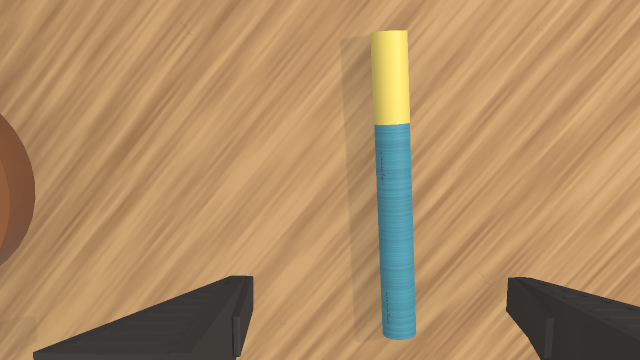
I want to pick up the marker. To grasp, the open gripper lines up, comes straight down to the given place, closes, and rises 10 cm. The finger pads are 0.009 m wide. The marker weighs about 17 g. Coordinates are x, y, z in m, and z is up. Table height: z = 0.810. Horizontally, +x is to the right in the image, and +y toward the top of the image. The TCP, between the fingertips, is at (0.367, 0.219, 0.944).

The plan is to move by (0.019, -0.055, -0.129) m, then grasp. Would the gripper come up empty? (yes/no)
no

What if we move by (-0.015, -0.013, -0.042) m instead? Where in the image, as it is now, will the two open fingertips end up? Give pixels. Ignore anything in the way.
(223, 287) and (420, 288)

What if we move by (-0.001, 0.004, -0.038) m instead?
(262, 237) and (466, 239)
